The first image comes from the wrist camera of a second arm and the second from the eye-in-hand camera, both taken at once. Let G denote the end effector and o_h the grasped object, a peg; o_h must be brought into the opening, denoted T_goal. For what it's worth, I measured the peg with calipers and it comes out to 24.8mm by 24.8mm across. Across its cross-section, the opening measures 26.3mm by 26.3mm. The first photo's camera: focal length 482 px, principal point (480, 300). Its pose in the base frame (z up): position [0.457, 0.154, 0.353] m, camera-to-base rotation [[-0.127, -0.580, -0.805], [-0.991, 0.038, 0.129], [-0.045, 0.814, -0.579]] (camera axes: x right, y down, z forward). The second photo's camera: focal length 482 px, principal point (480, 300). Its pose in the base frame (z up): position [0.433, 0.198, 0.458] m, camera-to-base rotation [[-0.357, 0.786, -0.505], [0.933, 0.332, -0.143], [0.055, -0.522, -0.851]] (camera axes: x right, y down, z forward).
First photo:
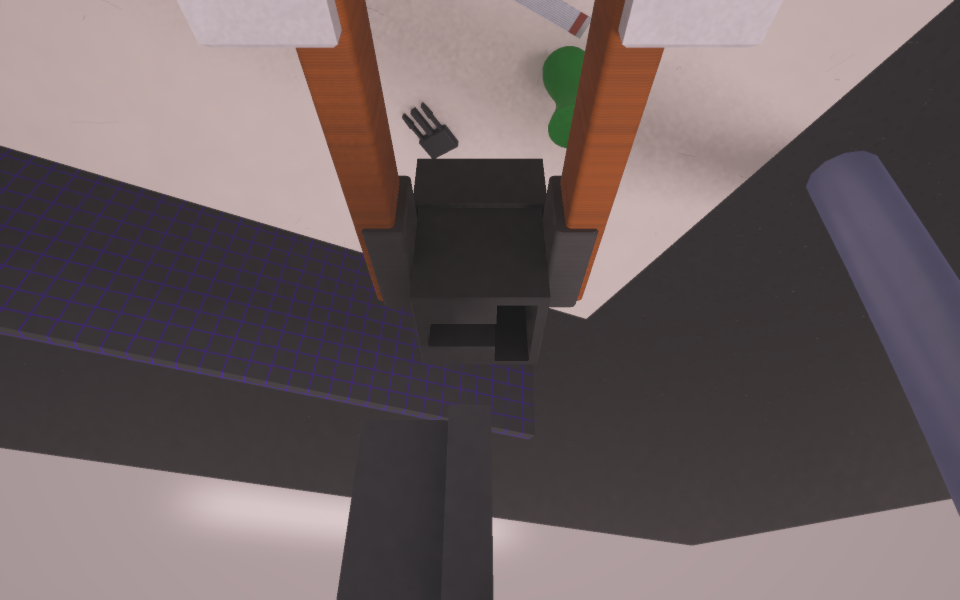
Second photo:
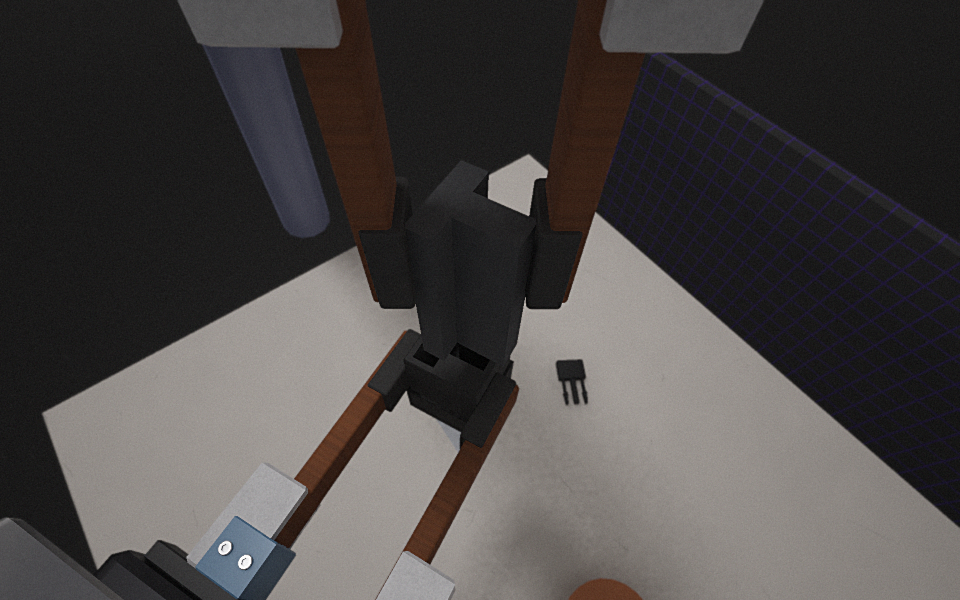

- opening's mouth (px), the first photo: (480, 335)
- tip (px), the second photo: (476, 337)
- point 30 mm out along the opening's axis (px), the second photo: (458, 302)

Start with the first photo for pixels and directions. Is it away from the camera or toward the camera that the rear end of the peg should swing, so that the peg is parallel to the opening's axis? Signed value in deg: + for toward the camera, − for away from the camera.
0.0
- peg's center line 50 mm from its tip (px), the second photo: (479, 238)

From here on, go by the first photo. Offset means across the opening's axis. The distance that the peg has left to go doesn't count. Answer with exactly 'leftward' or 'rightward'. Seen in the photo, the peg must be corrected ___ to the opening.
rightward
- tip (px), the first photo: (427, 428)
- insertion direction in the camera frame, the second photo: [-0.02, 0.54, 0.84]
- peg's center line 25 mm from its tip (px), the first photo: (418, 567)
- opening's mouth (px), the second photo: (459, 344)

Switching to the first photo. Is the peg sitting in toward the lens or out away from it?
in

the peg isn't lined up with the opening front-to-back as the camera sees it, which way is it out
forward, toward the camera
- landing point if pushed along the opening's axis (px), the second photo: (475, 371)
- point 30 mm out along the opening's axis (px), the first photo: (480, 457)
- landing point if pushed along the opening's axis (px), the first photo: (434, 320)
